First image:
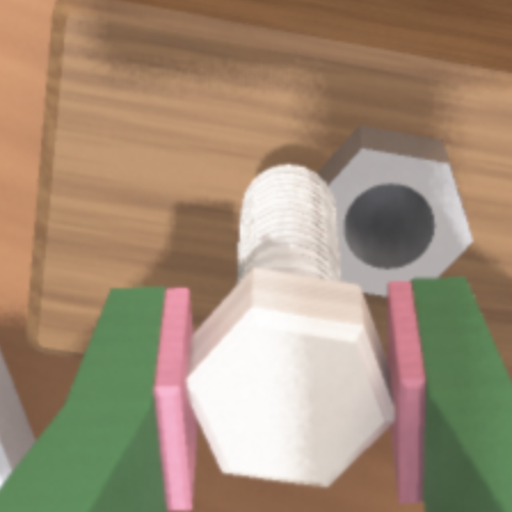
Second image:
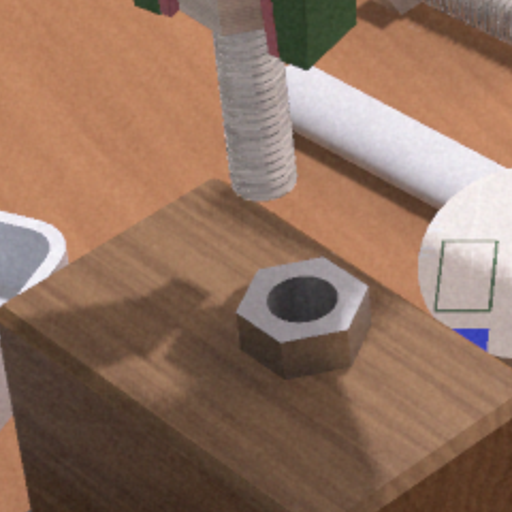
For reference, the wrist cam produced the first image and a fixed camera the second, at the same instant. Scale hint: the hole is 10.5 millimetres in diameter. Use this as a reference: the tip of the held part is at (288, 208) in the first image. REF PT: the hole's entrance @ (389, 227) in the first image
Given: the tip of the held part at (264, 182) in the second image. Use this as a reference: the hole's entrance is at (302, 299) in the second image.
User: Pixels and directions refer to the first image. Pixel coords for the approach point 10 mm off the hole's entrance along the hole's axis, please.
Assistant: (394, 264)
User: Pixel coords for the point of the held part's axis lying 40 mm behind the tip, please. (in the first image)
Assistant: (290, 397)
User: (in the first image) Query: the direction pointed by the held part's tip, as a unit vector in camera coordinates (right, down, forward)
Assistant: [-0.03, -0.57, 0.82]
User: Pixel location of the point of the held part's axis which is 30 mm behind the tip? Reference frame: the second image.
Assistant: (244, 16)
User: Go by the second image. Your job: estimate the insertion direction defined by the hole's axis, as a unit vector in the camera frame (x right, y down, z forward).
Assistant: [0.03, 0.76, 0.65]
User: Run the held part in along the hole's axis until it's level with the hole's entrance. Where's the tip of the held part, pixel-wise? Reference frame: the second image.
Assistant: (271, 245)
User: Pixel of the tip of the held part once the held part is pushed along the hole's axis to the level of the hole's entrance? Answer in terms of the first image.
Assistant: (287, 166)
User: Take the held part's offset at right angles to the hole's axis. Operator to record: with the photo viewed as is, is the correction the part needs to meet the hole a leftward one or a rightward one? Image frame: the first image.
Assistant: Rightward
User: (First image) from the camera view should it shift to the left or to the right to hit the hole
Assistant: to the right
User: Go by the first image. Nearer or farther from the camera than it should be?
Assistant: nearer
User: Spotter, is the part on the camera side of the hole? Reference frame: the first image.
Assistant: Yes
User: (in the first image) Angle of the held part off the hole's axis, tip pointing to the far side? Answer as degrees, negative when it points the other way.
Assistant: 0
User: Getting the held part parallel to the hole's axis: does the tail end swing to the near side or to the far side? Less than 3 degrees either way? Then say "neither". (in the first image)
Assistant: neither
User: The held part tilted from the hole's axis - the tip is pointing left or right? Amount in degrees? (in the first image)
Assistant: 0 degrees
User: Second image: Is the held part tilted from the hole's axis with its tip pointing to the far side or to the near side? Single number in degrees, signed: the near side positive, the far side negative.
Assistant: 0
